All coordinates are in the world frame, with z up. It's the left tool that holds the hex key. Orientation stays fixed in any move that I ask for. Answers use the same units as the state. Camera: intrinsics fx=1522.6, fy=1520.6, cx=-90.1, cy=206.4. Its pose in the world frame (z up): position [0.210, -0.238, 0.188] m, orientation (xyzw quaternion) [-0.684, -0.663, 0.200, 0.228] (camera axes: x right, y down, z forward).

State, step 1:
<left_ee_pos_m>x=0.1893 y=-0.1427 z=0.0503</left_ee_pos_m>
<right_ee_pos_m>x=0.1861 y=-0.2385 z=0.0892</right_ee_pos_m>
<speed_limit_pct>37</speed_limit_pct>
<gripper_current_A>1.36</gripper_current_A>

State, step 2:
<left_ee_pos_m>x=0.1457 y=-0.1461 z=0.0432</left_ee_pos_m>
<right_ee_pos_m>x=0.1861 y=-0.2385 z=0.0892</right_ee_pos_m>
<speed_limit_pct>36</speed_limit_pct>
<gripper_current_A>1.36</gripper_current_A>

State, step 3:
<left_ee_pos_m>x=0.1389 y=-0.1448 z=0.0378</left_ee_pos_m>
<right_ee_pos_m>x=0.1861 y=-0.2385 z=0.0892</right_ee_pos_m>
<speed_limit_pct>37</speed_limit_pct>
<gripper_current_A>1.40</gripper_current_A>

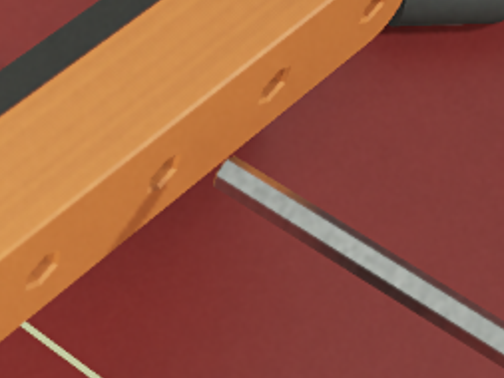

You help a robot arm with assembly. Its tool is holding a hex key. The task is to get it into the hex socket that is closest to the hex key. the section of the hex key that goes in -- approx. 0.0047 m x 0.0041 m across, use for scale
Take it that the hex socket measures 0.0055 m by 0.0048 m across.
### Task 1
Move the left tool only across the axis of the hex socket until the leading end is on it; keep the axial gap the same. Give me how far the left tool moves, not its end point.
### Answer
x=0.0030 y=-0.0035 z=-0.0021
